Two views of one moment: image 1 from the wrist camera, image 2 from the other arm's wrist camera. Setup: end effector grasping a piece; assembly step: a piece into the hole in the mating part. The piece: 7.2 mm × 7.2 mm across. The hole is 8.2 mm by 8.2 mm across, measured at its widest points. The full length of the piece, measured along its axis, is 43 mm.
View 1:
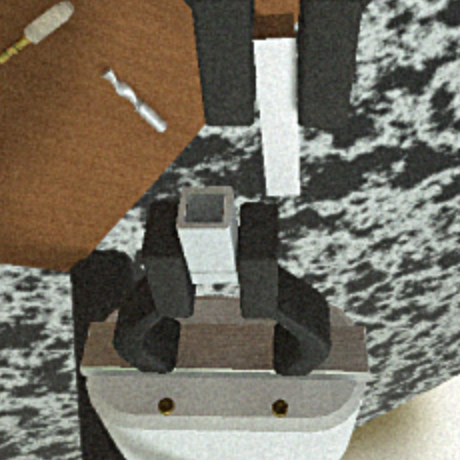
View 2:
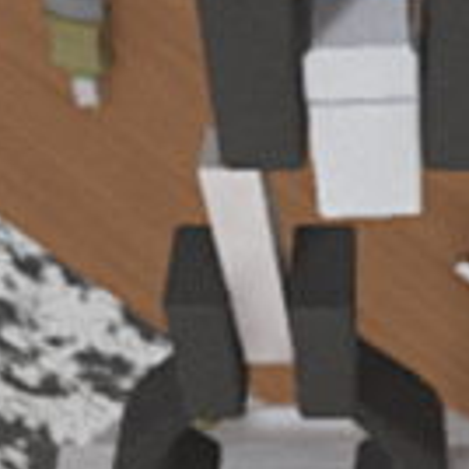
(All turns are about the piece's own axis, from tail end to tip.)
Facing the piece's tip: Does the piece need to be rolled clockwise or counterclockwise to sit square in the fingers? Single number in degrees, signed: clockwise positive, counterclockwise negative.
-3
